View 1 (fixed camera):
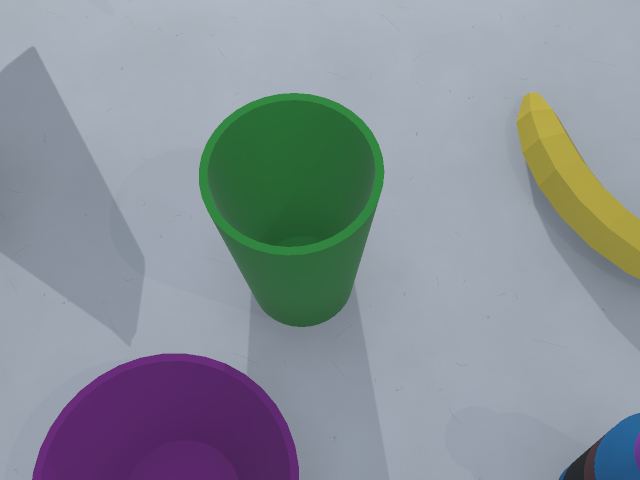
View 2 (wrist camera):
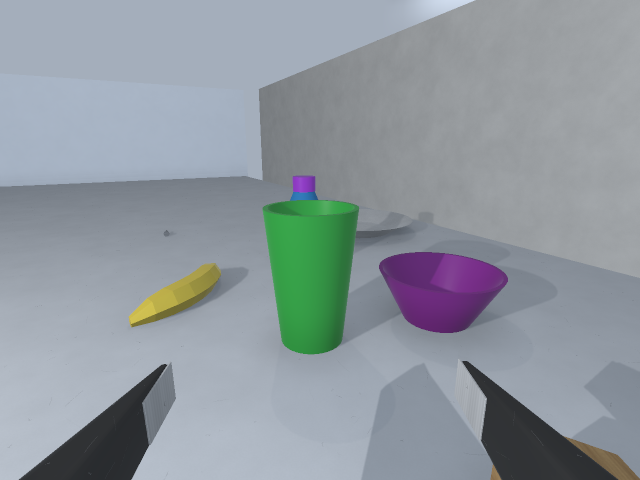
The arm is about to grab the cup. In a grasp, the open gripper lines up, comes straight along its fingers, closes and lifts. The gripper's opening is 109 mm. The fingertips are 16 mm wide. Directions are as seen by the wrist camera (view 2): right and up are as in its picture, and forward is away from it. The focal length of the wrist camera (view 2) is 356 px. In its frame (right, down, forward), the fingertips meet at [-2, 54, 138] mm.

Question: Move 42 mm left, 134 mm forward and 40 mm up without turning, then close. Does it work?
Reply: No.

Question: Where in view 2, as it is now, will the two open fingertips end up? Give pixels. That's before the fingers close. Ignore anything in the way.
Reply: [191, 258] and [334, 257]
